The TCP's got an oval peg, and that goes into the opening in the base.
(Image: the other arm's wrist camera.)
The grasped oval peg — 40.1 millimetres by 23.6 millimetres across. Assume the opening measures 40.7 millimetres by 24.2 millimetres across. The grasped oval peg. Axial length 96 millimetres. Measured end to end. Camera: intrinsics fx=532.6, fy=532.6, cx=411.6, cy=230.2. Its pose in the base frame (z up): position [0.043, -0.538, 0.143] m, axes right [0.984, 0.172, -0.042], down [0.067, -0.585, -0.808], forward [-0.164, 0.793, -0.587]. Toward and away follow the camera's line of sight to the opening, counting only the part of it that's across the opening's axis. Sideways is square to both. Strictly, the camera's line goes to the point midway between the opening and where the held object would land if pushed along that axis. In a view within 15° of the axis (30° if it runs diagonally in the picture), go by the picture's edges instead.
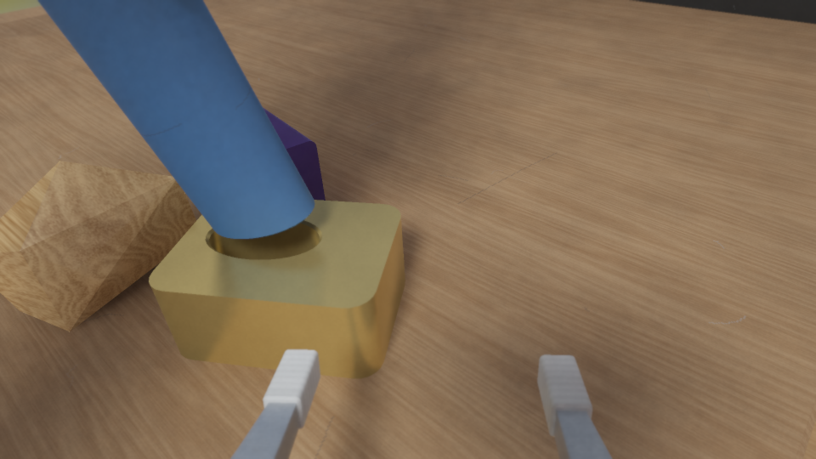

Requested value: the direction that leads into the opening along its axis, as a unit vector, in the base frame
[0.00, 0.00, -1.00]
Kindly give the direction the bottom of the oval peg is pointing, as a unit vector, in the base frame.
[0.21, 0.18, -0.96]
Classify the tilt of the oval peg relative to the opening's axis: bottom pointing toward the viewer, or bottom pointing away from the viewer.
Away
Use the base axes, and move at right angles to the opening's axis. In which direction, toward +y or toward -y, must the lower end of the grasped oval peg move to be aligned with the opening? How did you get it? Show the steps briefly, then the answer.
Move to the right ≈ -1.9 mm, along [0.86, 0.50, 0.00]
Move away from the viewer ≈ -2.0 mm, along [-0.50, 0.86, 0.00]
y: -1.9 × 0.5 + -2.0 × 0.86 = -2.7 mm
Answer: -y
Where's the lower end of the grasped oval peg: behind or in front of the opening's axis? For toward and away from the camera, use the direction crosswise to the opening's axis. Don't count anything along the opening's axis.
Behind
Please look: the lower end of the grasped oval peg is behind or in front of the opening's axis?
Behind
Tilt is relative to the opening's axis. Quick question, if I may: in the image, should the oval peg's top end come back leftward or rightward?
It should come back 16° rightward.
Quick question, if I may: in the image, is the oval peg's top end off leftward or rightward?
It is off 16° leftward.
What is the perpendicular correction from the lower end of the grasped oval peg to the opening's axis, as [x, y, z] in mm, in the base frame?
[-0.7, -2.7, 0.0]
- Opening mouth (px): (263, 236)
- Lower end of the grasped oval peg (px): (264, 216)
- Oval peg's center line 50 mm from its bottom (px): (183, 93)
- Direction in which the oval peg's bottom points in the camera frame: [0.28, 0.69, 0.67]
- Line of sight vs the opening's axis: 56°
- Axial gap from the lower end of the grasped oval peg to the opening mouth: 6.8 mm
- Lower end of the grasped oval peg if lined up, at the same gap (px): (259, 220)
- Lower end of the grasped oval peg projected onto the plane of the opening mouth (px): (268, 231)
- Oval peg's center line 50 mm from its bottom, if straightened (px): (229, 76)
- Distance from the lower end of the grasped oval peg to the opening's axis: 2.7 mm
